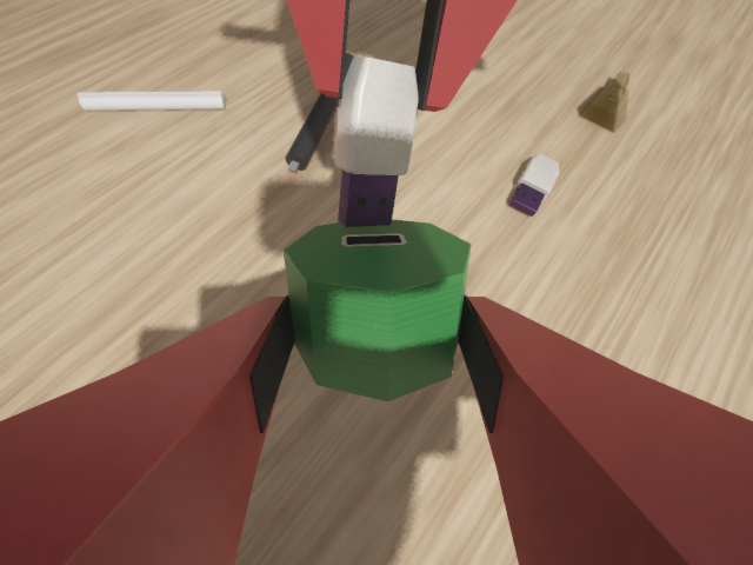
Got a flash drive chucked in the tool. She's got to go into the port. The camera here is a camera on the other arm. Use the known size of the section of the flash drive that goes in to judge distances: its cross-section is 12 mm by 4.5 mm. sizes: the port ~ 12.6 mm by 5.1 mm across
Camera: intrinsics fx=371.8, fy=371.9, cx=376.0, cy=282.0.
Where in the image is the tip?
(364, 223)

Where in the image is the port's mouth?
(373, 239)

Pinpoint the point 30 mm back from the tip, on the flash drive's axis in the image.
(382, 77)

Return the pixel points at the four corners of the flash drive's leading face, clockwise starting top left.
(337, 220), (382, 219), (391, 225), (345, 227)

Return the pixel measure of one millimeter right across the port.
4.3

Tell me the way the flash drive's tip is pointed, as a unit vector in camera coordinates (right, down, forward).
[-0.13, 0.89, 0.45]

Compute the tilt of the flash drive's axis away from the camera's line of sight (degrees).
72.3°

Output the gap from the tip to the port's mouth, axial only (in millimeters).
3.3 mm

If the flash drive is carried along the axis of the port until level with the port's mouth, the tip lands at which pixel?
(364, 236)

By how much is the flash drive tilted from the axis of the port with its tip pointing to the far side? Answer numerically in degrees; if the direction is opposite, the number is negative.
-1.0

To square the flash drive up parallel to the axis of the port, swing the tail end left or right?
Left

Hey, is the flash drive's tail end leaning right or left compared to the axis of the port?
Right

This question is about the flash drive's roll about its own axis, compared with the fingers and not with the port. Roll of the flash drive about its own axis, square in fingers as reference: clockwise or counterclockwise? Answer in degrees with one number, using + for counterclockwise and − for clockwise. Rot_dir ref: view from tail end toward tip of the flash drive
23.4

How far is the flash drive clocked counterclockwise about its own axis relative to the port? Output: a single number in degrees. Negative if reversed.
23.4

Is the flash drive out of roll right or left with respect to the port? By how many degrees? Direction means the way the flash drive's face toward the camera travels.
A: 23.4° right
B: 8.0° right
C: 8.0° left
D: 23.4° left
A

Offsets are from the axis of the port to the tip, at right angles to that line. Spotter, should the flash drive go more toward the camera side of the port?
Yes
